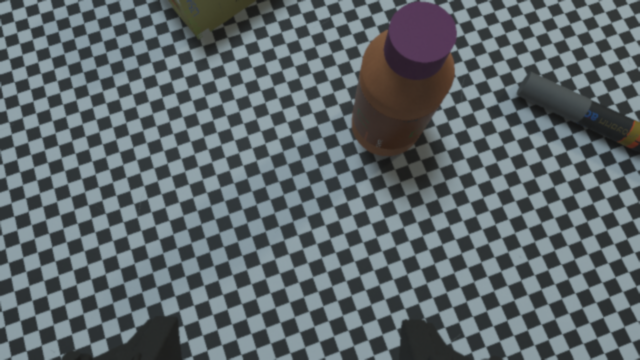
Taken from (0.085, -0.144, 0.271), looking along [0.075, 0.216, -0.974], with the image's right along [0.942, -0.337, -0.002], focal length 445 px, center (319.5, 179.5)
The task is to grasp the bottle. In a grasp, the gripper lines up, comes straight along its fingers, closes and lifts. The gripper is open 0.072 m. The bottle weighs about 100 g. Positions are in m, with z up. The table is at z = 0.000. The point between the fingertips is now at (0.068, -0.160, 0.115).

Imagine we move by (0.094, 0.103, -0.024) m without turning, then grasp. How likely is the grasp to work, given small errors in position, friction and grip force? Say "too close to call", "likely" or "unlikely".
likely
